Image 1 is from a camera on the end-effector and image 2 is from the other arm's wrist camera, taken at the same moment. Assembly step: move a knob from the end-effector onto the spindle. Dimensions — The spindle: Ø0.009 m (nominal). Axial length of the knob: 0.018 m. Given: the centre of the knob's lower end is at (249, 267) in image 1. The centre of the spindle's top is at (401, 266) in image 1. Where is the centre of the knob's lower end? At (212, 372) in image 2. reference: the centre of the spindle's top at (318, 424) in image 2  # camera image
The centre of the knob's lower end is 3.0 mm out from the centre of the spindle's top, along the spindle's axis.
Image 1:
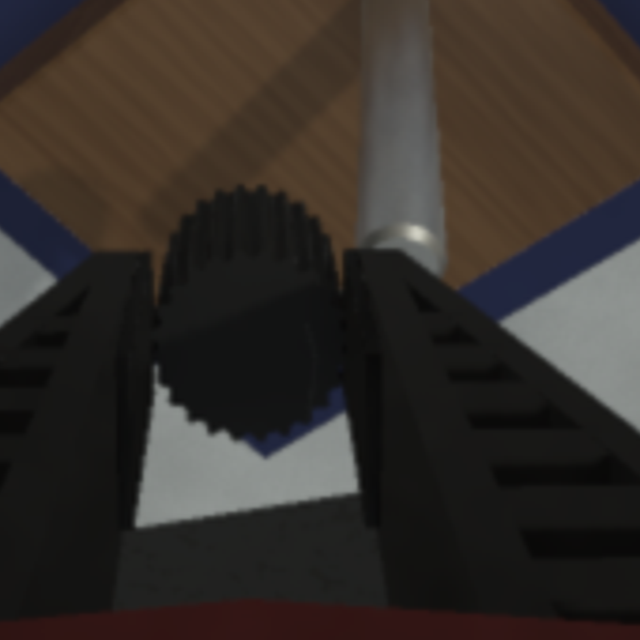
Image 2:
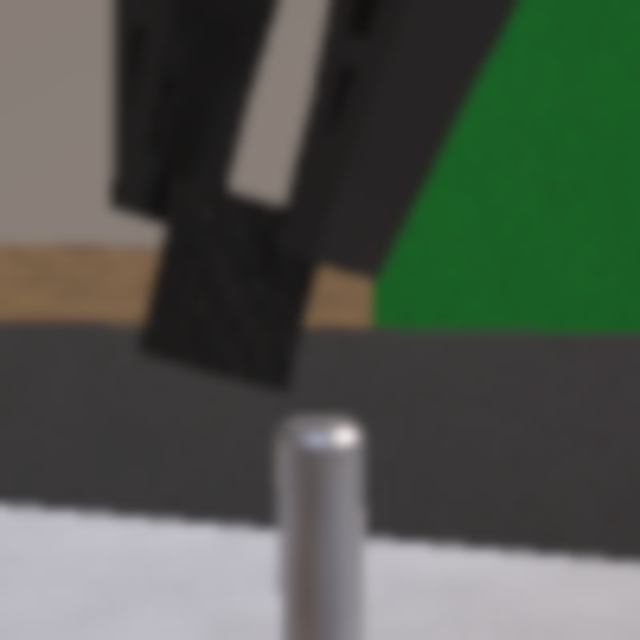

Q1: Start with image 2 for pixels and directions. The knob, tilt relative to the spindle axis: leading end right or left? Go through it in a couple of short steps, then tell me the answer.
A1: Leading end at (212, 372)
10 mm back along its center line: (235, 278)
If it were straight, that would be at (208, 277)
The difference has a component of 26.1 px right
At about 9.63 px/mm, that's 26.1 / 9.63 = 2.7 mm
Its rear end leans asin(2.7 / 10) = 16° that way, so its leading end points left
Final answer: left
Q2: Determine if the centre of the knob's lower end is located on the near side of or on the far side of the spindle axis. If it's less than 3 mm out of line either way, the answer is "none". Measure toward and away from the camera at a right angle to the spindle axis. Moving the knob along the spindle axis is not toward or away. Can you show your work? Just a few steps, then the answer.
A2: Image 2: leading end at (212, 372), spindle at (318, 424)
Image 1: leading end at (249, 267), spindle at (401, 266)
Let g be the gap along the axis, d the offset away from image 2's camera, and s the offset to the right in image 2
s ≈ -10.8 mm
In image 2 it looks 5.5 mm out along the axis: 0.96 g + 0.27 d + 0.01 s = 5.5
In image 1 it looks 0.0 mm out along the axis: 0.64 g - 0.64 d - 0.42 s = 0.0
Solving: g = 3.0 mm, d = 10.1 mm
Final answer: far side
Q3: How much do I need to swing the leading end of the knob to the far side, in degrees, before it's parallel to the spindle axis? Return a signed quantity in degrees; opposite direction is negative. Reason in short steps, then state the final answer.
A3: If it were straight, the knob would be seen about 76° from end-on
It's seen about 88° from end-on
Its rear end leans 88 - 76 = 12° to the far side, so its leading end points to the near side
Final answer: 12
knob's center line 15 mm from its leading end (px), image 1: (250, 331)
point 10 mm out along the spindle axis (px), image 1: (403, 339)
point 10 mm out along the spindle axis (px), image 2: (316, 326)
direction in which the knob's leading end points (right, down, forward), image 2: [-0.26, 0.95, 0.20]
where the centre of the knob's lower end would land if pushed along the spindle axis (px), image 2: (213, 400)
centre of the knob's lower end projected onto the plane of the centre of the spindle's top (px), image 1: (252, 247)
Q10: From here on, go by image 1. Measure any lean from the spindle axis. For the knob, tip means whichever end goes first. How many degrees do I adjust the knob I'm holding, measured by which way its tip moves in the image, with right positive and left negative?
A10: 5°
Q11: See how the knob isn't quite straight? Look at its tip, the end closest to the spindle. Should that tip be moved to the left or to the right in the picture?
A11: Right
